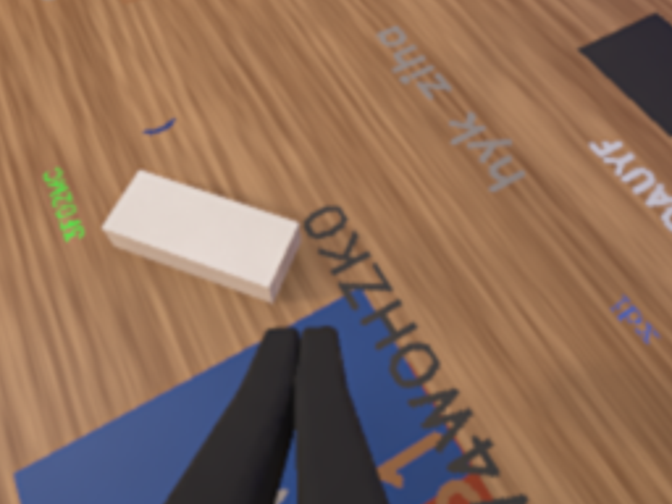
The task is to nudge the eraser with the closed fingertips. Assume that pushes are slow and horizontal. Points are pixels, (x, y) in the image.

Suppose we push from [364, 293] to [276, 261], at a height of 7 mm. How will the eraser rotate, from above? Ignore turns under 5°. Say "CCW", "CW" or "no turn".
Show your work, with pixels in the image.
In the image, it goes mostly left.
The center of mass is at [203, 234].
The push's line passes through the center of mass.
Pushing left, through the center of mass, slides it with almost no turn.
Answer: no turn
